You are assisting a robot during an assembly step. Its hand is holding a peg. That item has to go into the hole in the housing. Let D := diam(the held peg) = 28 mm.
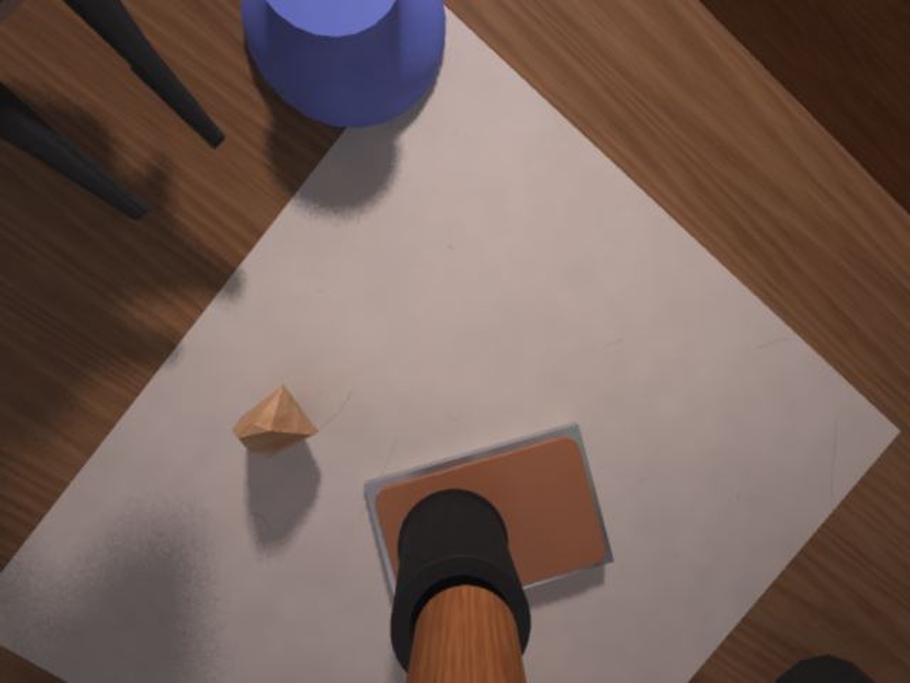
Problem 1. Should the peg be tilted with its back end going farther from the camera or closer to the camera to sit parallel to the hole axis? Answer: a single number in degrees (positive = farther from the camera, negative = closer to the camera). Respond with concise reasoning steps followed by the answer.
If it were straight, the peg would be seen about 33° from end-on
It's seen about 32° from end-on
Its back end leans 33 - 32 = 1° closer to the camera, so its tip points farther from the camera
Answer: 1
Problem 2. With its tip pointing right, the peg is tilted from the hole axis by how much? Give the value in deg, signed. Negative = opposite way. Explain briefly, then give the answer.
Tip at x=466, y=637
10 mm back along its center line: x=466, y=662
If it were straight, that would be at x=468, y=662
The difference has a component of 2.8 px left
At about 4.02 px/mm, that's 2.8 / 4.02 = 0.7 mm
Its back end leans asin(0.7 / 10) = 4° that way, so its tip points right
Answer: 4
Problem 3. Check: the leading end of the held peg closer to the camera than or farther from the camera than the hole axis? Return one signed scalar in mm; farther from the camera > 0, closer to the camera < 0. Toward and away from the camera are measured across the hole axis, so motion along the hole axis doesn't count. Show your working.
Tip at x=466, y=637, hole at x=461, y=626
Gap along the axis ≈ 9.6 mm
Pushed straight in, it lands at x=463, y=616
Its miss has a component of 9.4 px closer to the camera
Scale that way ≈ 3.4 px/mm
Offset = 9.4 / 3.4 = 2.8 mm
Answer: -2.8
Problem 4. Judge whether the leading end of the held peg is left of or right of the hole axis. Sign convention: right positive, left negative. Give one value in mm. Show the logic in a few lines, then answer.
Tip at x=466, y=637, hole at x=461, y=626
Gap along the axis ≈ 9.6 mm
Pushed straight in, it lands at x=463, y=616
Its miss has a component of 3.6 px right
Scale that way ≈ 3.44 px/mm
Offset = 3.6 / 3.44 = 1.0 mm
Answer: 1.0
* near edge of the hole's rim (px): x=456, y=575
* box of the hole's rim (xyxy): [410, 575, 511, 677]
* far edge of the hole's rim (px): x=466, y=676
